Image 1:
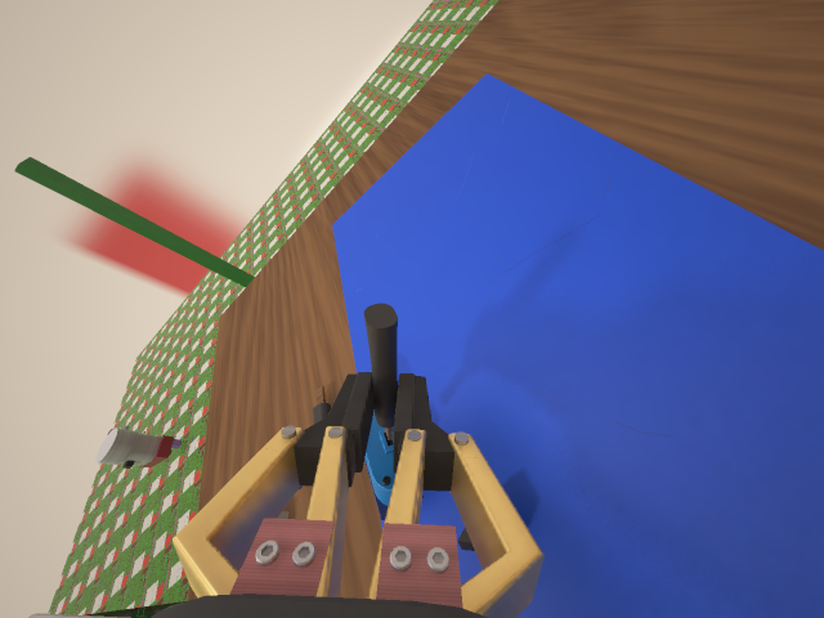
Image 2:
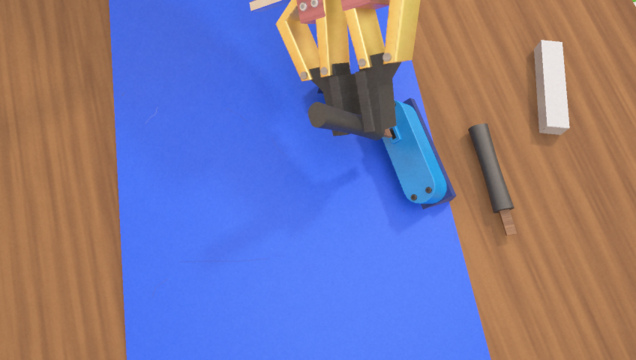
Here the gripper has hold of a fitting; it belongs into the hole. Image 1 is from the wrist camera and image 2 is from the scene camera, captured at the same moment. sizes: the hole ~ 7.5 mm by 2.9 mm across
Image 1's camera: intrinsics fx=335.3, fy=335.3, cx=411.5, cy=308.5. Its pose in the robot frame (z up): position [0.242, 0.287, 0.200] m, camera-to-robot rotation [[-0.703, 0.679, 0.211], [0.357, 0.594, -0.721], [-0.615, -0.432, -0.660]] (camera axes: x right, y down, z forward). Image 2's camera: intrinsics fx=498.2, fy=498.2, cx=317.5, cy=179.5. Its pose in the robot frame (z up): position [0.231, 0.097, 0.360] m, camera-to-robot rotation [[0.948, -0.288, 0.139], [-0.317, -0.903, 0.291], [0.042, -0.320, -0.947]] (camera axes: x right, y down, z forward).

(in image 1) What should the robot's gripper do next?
It's lined up and straight, so push it straight in.
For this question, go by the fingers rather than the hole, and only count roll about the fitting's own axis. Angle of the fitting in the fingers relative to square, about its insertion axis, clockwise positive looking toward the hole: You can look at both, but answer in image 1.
-23°
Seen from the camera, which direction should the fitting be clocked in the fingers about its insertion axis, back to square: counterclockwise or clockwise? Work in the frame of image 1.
clockwise
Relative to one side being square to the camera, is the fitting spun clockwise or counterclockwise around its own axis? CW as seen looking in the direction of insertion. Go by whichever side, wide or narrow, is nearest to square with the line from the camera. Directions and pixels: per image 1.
Counterclockwise
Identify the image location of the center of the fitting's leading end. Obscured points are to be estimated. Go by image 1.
[388, 434]
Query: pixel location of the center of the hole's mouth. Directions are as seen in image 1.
[388, 438]
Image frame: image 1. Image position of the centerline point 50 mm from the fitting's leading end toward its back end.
[383, 365]
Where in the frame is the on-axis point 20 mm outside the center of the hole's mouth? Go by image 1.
[387, 415]
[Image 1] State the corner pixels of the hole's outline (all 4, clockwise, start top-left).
[383, 433], [389, 431], [393, 444], [388, 446]
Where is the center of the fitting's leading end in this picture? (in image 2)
[389, 132]
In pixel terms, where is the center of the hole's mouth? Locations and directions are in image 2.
[392, 133]
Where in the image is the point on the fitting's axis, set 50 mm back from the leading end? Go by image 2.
[345, 121]
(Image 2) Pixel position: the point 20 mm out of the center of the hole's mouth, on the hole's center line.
[376, 129]
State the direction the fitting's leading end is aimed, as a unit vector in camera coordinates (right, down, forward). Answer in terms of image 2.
[0.60, 0.05, 0.80]
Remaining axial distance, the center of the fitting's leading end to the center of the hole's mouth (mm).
4.1 mm
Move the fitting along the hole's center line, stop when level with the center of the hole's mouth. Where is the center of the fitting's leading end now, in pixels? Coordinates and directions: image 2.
[392, 133]
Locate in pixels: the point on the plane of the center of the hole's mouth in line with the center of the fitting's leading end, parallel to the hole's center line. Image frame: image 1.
[388, 438]
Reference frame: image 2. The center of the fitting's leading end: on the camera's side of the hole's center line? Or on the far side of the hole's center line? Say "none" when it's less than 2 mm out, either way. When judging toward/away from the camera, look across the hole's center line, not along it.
none
